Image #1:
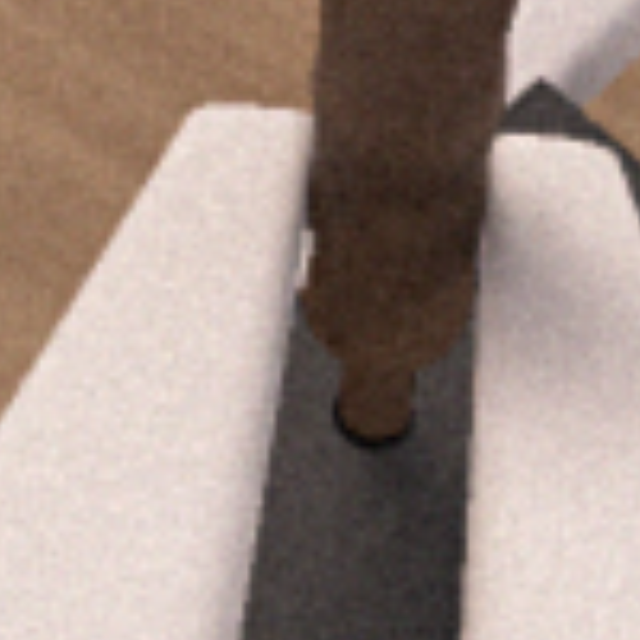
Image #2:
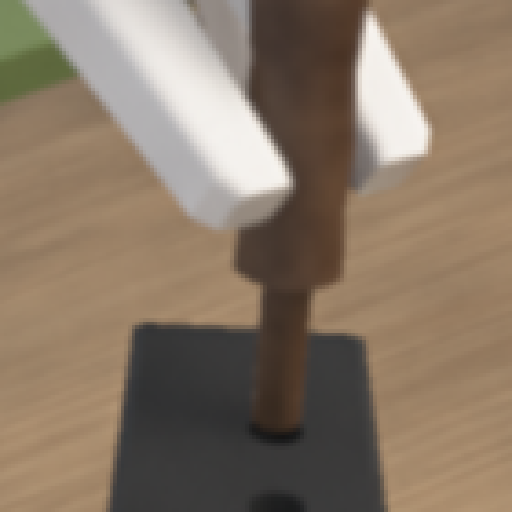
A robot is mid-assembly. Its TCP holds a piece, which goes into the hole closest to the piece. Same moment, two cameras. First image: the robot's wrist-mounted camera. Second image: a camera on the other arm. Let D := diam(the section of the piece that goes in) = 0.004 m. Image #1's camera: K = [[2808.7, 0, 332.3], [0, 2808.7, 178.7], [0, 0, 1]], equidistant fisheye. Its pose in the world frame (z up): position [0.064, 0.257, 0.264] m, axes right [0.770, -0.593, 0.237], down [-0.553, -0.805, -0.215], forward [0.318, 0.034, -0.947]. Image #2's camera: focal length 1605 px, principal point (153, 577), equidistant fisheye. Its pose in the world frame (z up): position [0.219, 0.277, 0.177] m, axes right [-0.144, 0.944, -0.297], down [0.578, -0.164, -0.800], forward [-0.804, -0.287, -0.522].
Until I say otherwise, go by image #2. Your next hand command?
It's lined up and straight, so slide it straight in.
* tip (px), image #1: (375, 405)
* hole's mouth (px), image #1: (373, 413)
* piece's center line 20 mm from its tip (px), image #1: (393, 238)
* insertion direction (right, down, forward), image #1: [-0.03, 0.47, 0.88]
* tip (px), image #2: (275, 418)
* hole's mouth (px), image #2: (275, 430)
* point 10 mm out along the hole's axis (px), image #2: (284, 319)
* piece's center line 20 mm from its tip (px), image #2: (294, 188)
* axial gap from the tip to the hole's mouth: 1.1 mm
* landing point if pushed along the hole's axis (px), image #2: (274, 430)
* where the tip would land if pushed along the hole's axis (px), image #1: (374, 413)
